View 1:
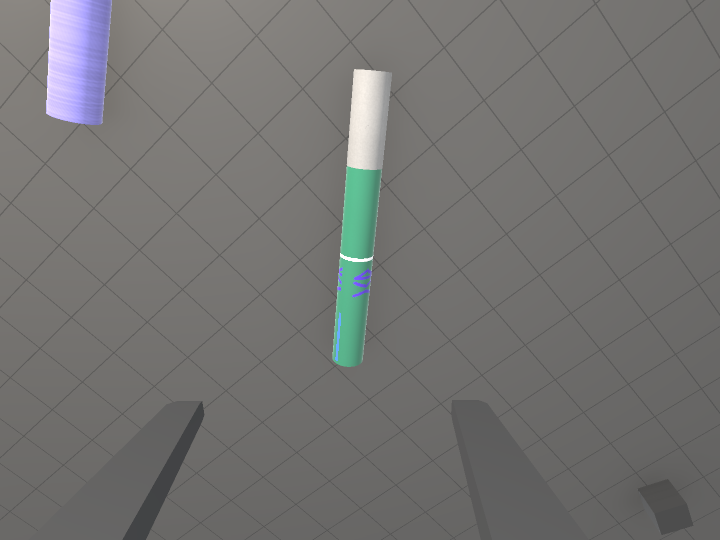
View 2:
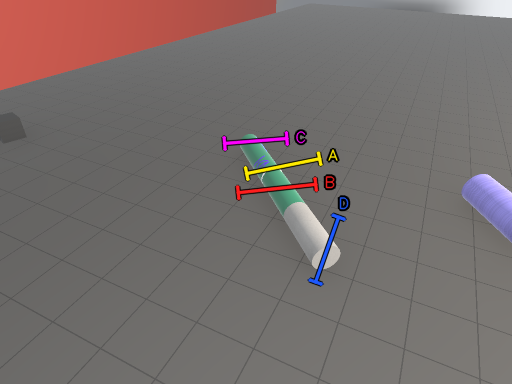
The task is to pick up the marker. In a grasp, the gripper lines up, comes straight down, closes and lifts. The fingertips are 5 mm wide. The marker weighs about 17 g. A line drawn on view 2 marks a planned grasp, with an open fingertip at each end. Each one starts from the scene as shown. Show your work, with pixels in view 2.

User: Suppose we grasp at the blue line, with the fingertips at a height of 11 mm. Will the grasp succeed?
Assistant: Open fingertips: (315, 282) and (338, 217)
Way in: clear.
The fingers overlap it by 5 mm from their tips.
They only catch its edge, so the first finger pushes it aside.
Answer: No

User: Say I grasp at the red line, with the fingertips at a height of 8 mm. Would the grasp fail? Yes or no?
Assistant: Open fingertips: (238, 192) and (315, 184)
Way in: clear.
The fingers overlap it by 8 mm from their tips.
Width at the pads: 15 mm
Once gripped, the pads press on it about 5° from head-on.
Weight: about 17 g
Center of mass: (278, 187), 0 mm horizontally from the middle of where it's gripped
The pads can hold that.
Answer: No
